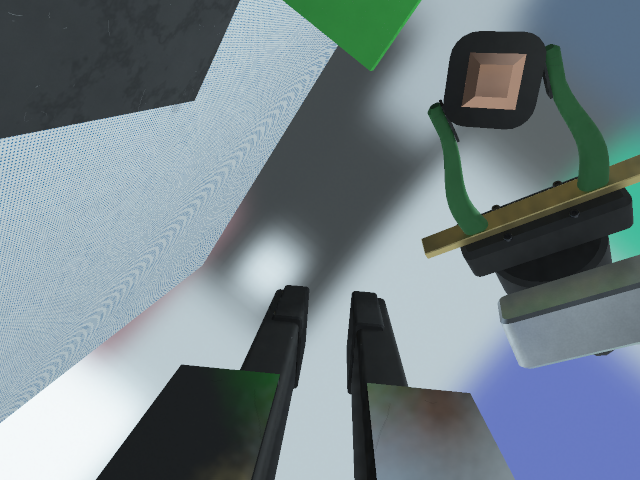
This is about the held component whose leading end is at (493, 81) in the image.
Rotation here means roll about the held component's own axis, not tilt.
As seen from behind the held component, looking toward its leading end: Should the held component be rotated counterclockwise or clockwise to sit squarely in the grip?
clockwise
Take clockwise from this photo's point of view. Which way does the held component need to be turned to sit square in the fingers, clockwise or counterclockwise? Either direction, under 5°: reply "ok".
counterclockwise
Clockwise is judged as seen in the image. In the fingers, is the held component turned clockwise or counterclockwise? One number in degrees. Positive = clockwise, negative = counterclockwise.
31
